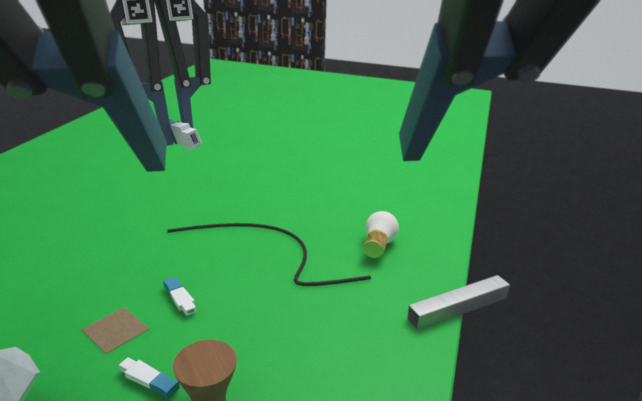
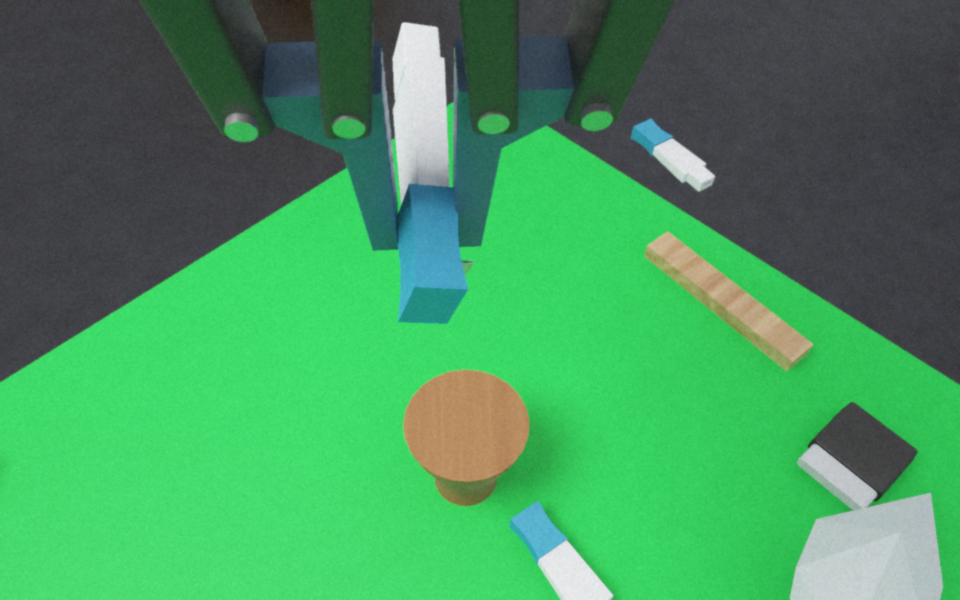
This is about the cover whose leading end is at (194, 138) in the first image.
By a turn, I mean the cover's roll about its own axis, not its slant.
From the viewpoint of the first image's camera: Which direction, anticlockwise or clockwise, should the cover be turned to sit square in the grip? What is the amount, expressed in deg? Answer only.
13.6° clockwise
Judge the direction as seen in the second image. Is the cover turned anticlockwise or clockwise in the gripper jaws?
clockwise
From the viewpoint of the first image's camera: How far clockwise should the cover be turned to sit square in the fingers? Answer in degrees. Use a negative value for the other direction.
13.6
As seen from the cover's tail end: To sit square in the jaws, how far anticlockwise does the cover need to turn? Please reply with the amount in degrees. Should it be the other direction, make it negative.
13.6
